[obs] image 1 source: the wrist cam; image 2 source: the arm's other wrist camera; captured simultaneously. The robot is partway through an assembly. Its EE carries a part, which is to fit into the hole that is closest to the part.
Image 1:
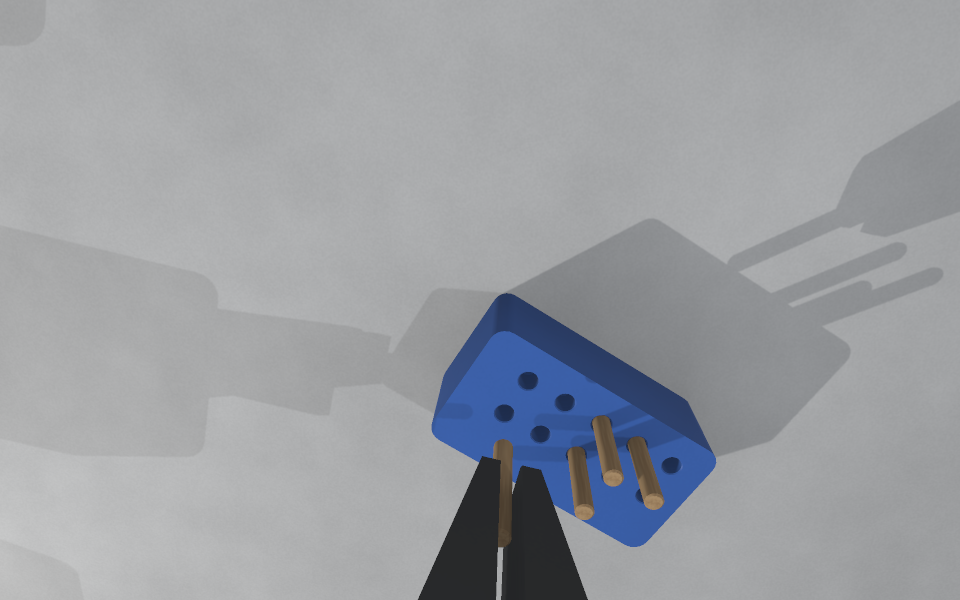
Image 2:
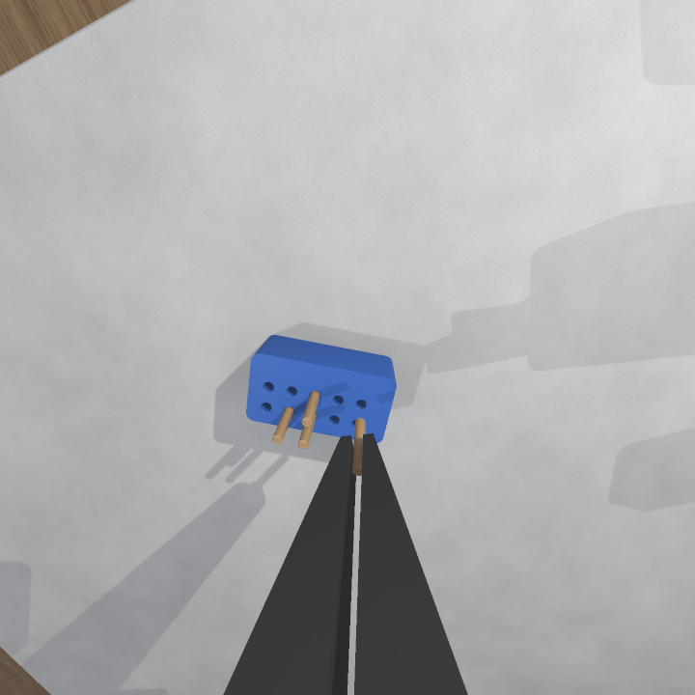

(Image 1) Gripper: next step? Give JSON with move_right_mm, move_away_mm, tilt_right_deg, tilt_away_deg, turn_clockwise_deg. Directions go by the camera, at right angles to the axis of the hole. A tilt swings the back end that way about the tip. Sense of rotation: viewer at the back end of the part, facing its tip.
{"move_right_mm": 0.0, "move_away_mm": -0.1, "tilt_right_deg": 0, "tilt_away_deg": 0, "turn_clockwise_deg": 0}
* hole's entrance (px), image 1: (504, 413)
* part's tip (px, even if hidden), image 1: (503, 446)
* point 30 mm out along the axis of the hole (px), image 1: (501, 484)
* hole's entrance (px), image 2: (361, 404)
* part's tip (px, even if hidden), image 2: (360, 421)
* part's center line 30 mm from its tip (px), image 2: (358, 467)
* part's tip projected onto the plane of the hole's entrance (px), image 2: (361, 404)
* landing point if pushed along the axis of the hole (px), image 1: (504, 413)
